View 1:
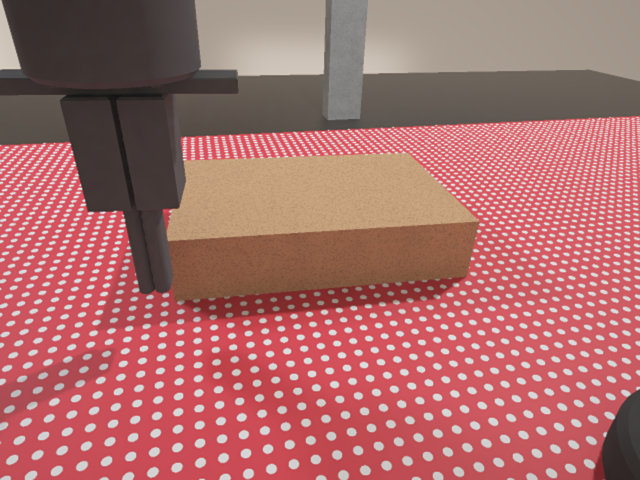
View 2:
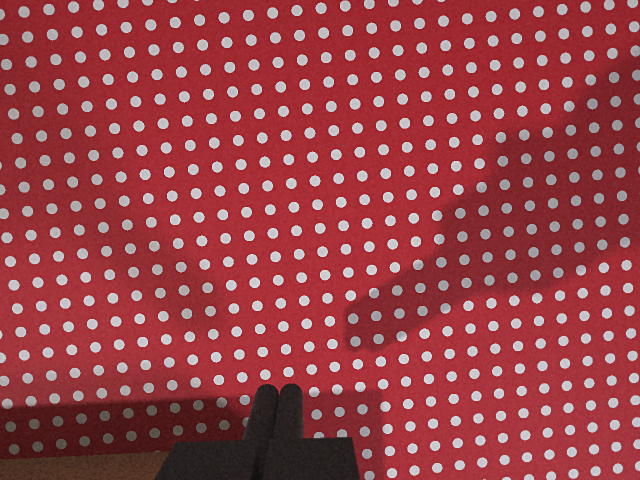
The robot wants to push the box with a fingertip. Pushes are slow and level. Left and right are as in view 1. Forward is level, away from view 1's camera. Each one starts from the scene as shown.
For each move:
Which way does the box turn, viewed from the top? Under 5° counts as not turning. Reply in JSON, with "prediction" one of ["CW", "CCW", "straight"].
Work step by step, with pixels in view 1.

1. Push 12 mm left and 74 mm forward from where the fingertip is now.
Center of mass: [312, 213]
Path: [157, 284] to [174, 216]
Looking along the push, its line passes 92 mm left of the center of mass.
Pushing on the left turns it clockwise.
Answer: {"prediction": "CW"}

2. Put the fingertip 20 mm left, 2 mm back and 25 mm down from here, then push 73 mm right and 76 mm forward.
Center of mass: [312, 213]
Path: [125, 325] to [276, 252]
Looking along the push, its line passes 5 mm right of the center of mass.
The fingertip meets that side 54° from head-on, so it slides along it, and the force ends up left of the center of mass.
That turns it clockwise.
Answer: {"prediction": "CW"}
